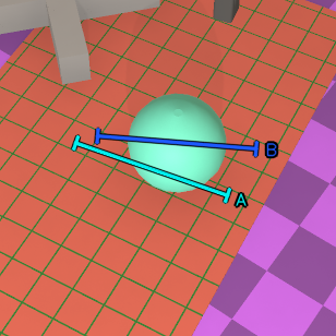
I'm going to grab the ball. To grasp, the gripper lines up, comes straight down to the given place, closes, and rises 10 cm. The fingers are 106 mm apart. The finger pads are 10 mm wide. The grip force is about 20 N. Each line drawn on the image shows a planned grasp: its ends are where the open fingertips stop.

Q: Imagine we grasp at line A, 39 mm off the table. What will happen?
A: It slips out as the fingers close.
